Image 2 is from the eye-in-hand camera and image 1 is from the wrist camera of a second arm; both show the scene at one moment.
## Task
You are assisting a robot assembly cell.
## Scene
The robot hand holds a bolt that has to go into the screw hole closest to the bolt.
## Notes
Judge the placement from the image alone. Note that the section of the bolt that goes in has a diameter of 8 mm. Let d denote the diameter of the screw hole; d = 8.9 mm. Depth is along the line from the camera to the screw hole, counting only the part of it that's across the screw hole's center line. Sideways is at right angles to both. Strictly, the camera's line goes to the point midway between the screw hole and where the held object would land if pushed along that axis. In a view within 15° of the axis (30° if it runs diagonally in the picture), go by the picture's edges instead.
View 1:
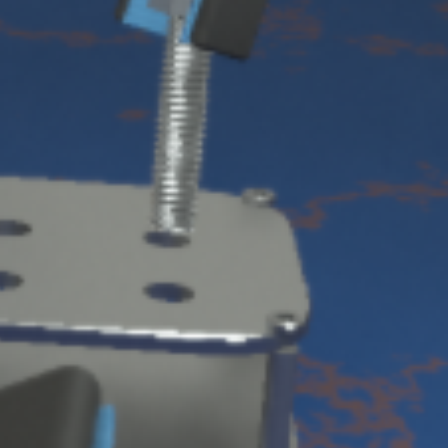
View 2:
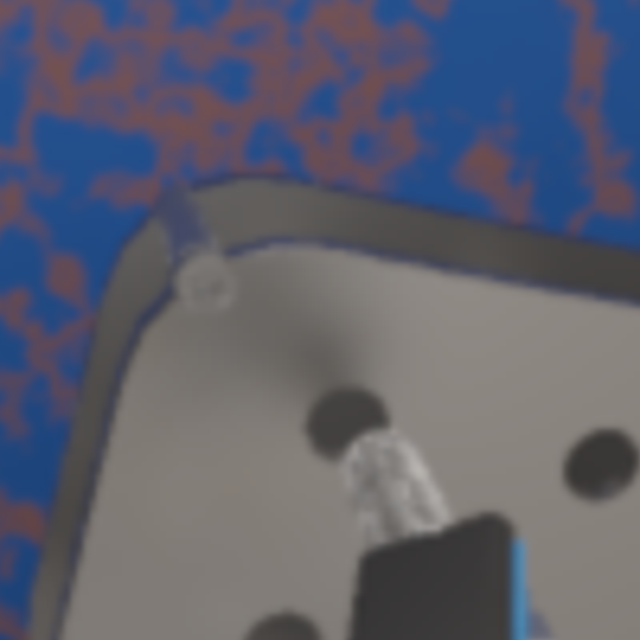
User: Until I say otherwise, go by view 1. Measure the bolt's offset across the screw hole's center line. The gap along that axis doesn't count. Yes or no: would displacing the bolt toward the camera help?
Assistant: No

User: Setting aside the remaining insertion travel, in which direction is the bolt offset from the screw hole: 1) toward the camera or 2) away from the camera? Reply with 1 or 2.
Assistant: 1

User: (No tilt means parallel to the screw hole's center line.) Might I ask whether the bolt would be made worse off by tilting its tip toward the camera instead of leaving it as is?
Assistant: Yes
